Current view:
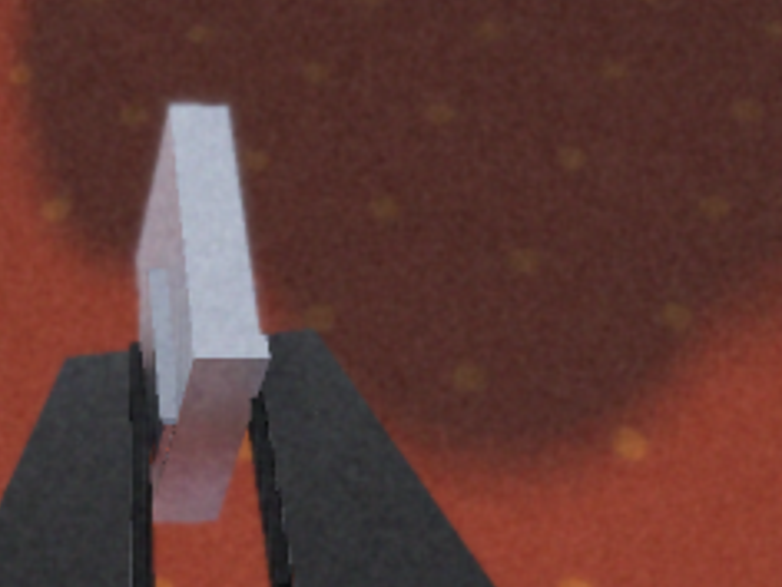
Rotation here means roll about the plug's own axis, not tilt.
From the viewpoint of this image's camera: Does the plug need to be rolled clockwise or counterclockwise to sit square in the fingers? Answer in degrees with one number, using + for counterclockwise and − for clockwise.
12
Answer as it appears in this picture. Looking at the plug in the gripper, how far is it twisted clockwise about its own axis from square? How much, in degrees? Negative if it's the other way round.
12
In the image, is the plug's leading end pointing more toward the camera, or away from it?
away
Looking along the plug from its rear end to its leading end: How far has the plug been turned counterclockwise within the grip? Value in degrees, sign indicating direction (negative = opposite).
-12
